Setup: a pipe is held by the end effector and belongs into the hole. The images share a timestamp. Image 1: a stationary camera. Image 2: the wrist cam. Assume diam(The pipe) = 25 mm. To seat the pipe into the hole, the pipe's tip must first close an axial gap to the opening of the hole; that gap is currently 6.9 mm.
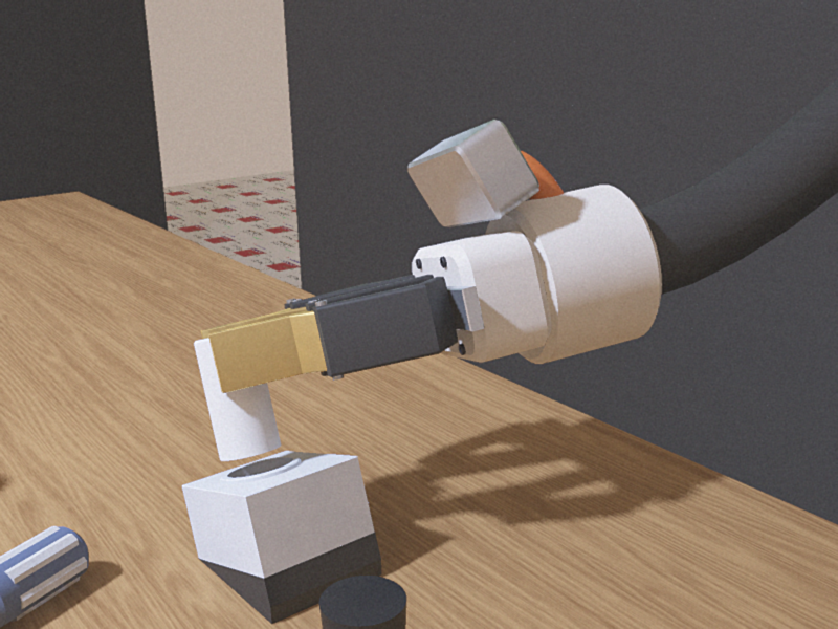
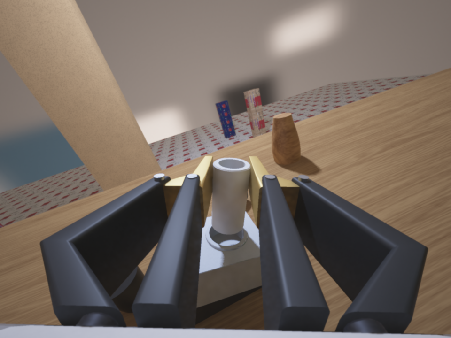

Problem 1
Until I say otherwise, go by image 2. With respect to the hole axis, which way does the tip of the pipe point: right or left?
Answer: left

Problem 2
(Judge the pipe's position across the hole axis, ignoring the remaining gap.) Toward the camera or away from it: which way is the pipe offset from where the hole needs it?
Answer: Away
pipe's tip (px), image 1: (250, 452)
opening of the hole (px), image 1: (260, 467)
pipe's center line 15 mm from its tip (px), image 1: (242, 416)
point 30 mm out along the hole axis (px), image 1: (244, 395)
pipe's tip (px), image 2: (227, 222)
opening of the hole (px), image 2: (226, 231)
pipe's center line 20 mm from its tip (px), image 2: (229, 200)
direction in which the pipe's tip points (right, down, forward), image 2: [-0.06, 0.92, 0.38]
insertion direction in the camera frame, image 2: [-0.03, 0.93, 0.37]
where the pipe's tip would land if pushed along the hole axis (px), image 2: (227, 229)
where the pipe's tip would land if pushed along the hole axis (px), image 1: (254, 468)
